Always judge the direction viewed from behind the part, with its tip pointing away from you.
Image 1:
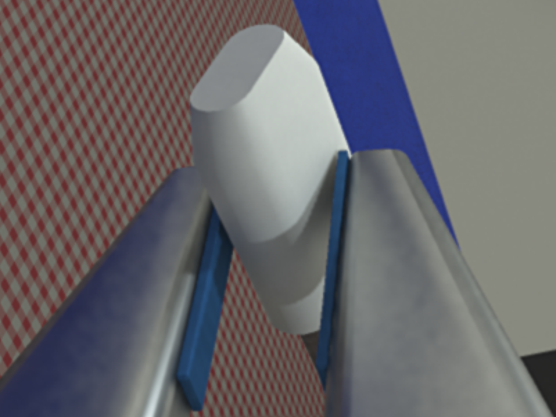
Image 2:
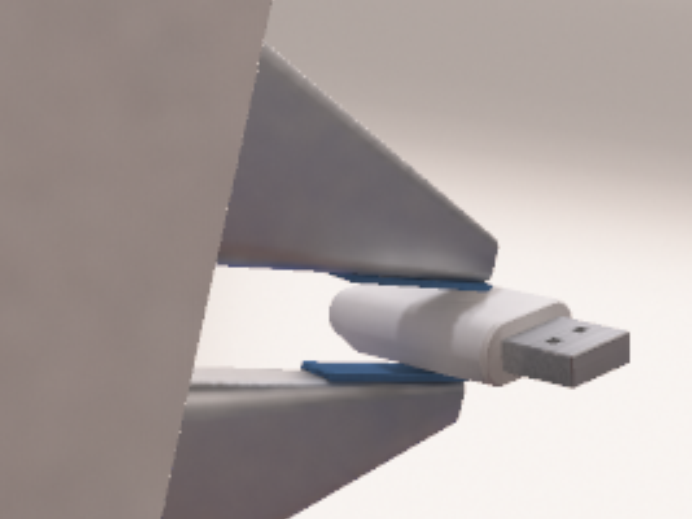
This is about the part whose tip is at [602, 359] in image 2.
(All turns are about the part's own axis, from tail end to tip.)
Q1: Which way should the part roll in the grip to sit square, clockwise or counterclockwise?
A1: counterclockwise
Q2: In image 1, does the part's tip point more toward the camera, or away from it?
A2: away
